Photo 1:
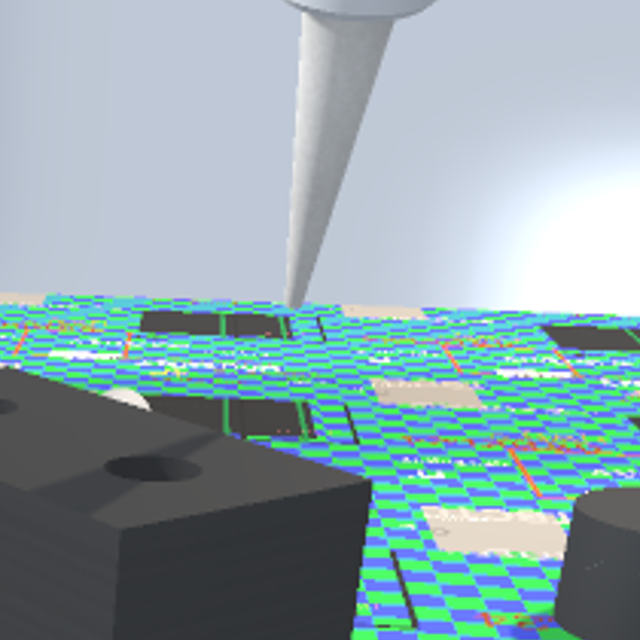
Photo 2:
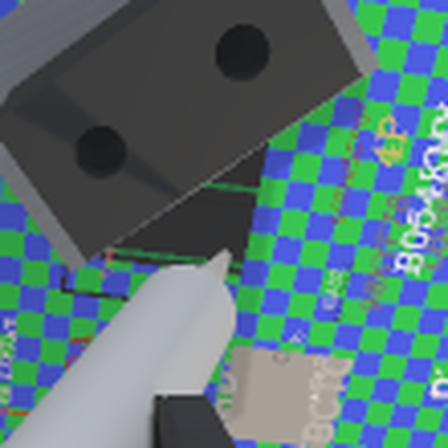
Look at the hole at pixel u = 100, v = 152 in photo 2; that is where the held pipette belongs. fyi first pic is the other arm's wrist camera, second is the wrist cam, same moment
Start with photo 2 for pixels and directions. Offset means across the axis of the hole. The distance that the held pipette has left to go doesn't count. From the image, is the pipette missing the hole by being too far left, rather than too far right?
No

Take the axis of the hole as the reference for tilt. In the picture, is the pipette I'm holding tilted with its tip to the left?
No

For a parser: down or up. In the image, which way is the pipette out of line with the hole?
down
